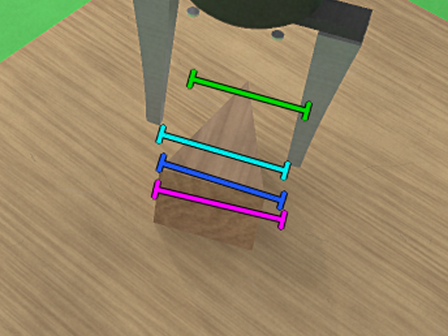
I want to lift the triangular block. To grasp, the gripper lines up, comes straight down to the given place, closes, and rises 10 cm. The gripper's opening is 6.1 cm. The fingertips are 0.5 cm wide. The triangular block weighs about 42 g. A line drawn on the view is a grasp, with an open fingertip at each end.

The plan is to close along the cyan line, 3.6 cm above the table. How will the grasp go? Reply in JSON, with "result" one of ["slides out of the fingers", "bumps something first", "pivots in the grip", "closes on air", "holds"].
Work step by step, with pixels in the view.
Open fingertips: (161, 134) and (285, 170)
Way in: clear.
The fingers overlap it by 0.5 cm from their tips.
Width at the pads: 3.3 cm
Once gripped, the pads press on it about 20° from head-on.
Weight: about 42 g
Center of mass: (219, 174), 0.1 cm horizontally from the middle of where it's gripped
The pads can hold that.
Answer: {"result": "holds"}
